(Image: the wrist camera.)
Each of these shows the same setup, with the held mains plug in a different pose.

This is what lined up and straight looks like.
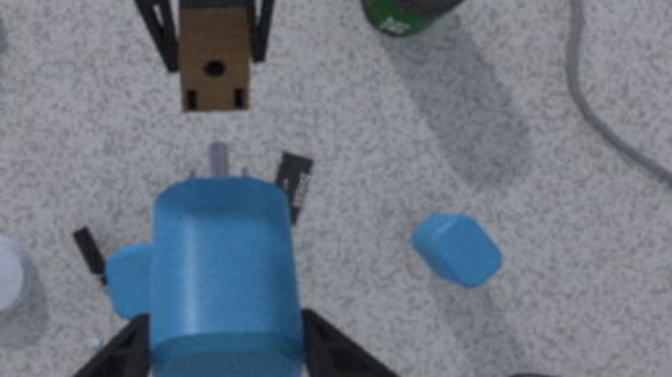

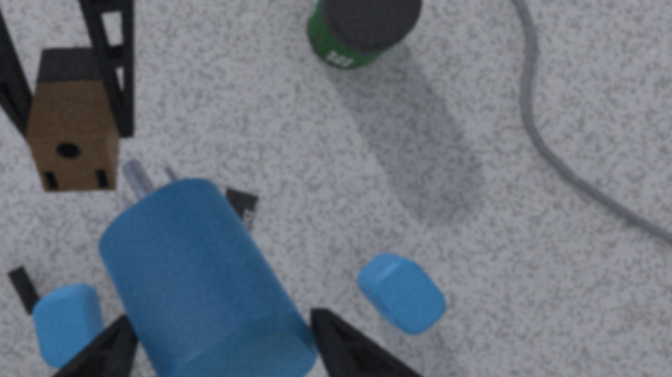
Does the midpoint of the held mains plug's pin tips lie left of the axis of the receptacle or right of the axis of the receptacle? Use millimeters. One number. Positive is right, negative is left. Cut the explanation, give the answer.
+16
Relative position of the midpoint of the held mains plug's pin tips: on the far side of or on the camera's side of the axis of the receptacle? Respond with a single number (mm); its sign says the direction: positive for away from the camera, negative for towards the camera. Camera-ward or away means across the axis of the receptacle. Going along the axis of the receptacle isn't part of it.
-4
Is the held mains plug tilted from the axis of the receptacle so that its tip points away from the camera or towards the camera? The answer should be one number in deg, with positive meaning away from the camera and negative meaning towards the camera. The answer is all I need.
+5
